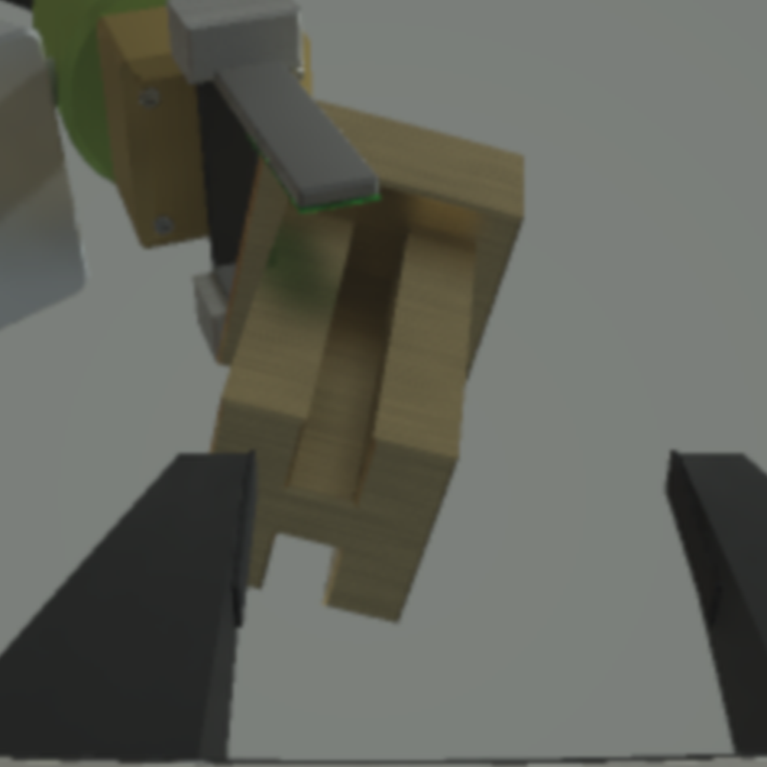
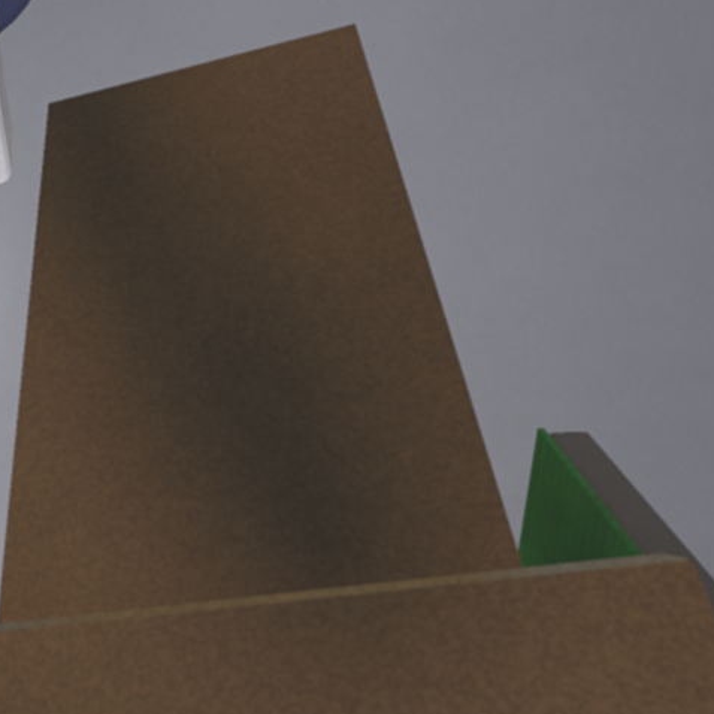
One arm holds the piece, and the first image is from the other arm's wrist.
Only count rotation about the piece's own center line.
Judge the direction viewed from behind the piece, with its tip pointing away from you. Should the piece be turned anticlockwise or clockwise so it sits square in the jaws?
clockwise

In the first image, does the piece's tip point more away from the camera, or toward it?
toward

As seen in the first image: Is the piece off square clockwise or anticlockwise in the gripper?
clockwise

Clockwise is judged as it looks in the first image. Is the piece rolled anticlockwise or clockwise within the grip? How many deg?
14.5° clockwise

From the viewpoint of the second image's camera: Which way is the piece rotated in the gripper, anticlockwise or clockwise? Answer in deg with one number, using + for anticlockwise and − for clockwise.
+14.5
